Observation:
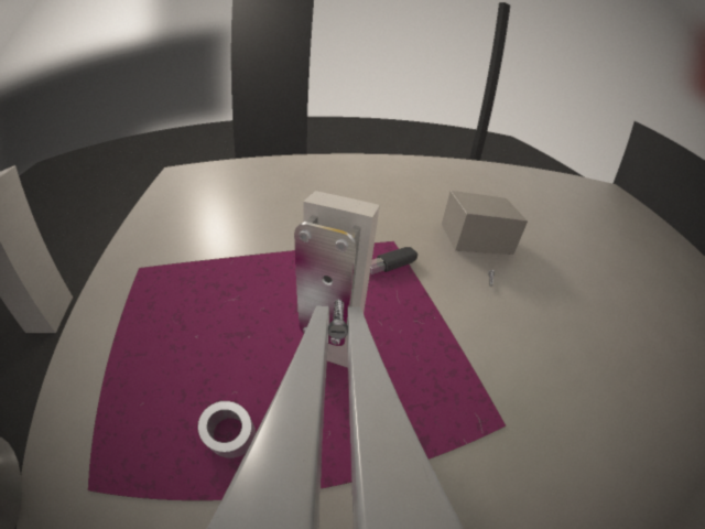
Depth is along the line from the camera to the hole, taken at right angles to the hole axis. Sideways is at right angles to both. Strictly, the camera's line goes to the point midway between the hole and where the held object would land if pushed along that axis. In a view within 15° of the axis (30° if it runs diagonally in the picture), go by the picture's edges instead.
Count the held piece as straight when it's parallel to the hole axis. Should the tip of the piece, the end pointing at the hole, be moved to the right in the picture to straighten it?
Yes
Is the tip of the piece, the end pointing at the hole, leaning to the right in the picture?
No
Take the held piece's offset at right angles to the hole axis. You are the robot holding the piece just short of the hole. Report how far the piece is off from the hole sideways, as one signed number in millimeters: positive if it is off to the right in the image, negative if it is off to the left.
+9.5 mm
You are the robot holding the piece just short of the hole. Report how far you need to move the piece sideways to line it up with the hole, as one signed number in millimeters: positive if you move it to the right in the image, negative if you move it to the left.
-9.5 mm
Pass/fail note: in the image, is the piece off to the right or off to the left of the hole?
Off to the right
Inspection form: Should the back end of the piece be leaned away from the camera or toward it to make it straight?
The back end should be leaned 22.7° away from the camera.
